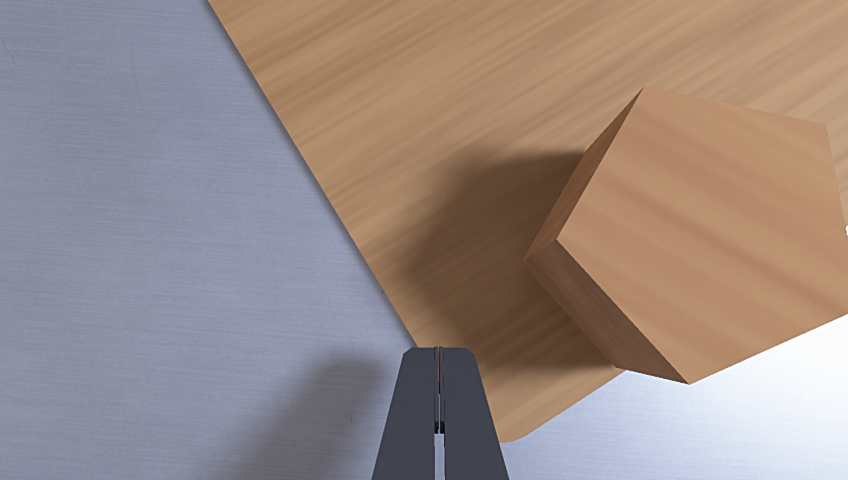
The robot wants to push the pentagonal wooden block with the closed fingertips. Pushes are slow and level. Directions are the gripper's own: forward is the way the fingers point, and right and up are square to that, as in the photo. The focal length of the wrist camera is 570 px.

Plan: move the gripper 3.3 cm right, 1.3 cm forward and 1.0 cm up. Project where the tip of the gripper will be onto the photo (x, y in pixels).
[601, 270]

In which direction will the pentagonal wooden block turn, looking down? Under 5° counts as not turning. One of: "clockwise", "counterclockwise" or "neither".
neither

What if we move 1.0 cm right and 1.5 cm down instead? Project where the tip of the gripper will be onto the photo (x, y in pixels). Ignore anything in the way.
[481, 394]

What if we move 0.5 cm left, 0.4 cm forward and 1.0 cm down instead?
[416, 363]
